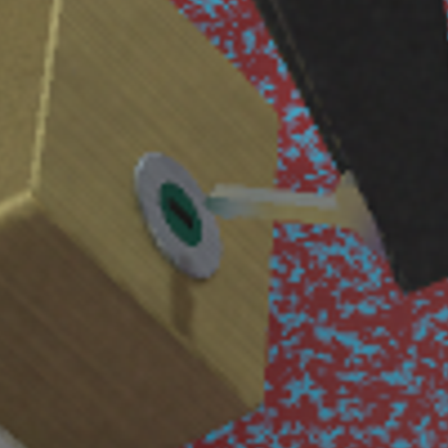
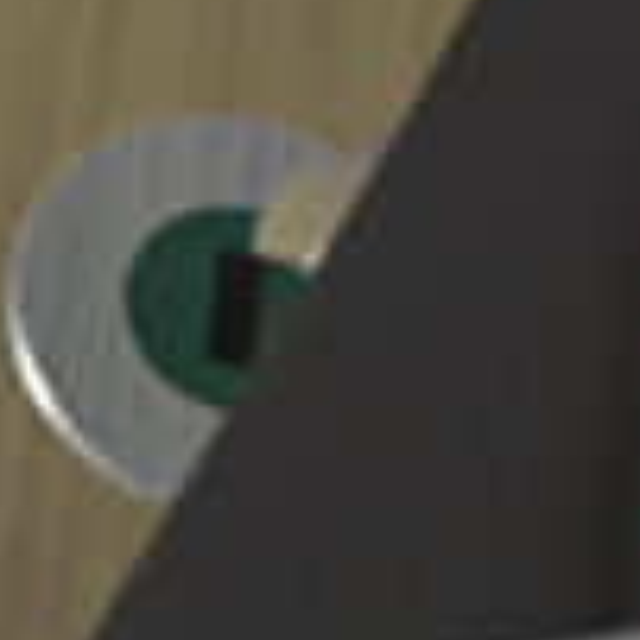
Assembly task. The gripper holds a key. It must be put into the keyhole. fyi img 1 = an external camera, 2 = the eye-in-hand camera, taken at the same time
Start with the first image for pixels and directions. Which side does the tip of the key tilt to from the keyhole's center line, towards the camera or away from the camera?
away

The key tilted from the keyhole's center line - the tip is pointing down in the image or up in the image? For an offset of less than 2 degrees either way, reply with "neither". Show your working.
Tip at (209, 200)
30 mm back along its center line: (340, 214)
If it were straight, that would be at (345, 130)
The difference has a component of 71.5 px down in the image
At about 5.75 px/mm, that's 71.5 / 5.75 = 12.4 mm
Its tail end leans asin(12.4 / 30) = 24° that way, so its tip points up in the image
Final answer: up

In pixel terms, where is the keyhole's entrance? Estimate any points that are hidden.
(180, 214)

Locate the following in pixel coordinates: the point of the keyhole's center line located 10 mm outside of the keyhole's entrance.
(225, 191)

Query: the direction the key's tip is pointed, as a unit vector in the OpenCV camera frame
[-0.79, -0.10, 0.60]

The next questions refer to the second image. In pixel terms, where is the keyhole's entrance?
(240, 309)

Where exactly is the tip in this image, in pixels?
(276, 250)

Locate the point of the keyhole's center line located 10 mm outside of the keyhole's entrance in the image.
(294, 218)

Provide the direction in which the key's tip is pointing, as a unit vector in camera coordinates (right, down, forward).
[-0.79, 0.50, 0.35]

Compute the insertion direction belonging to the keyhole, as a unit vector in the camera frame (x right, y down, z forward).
[-0.41, 0.57, 0.71]

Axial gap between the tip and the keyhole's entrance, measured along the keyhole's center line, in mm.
6.3 mm

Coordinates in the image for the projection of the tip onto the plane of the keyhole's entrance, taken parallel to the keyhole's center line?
(242, 306)

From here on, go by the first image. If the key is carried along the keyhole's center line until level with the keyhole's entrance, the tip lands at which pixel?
(181, 215)

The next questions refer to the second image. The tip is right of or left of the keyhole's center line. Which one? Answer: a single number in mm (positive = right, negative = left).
0.0
